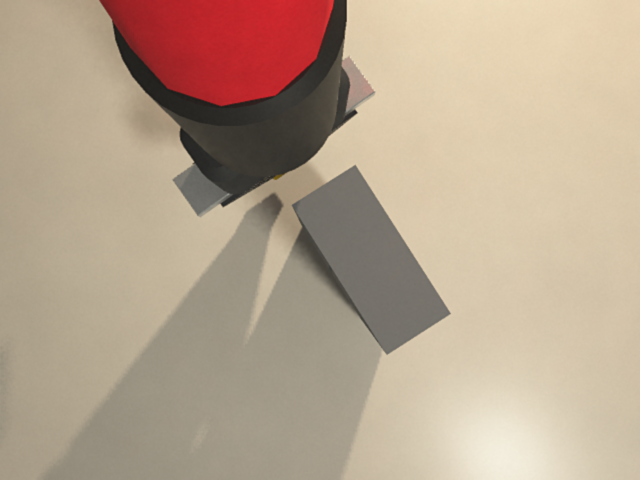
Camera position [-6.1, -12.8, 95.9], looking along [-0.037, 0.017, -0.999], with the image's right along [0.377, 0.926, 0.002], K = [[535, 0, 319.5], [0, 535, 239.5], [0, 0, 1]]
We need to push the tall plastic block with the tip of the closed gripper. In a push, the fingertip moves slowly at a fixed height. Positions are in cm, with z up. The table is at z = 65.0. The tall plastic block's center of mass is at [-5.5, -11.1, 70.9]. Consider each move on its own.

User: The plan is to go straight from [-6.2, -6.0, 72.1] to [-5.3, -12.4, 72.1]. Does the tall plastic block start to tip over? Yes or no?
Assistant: Yes

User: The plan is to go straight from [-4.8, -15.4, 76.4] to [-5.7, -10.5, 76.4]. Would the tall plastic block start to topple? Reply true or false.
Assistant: true
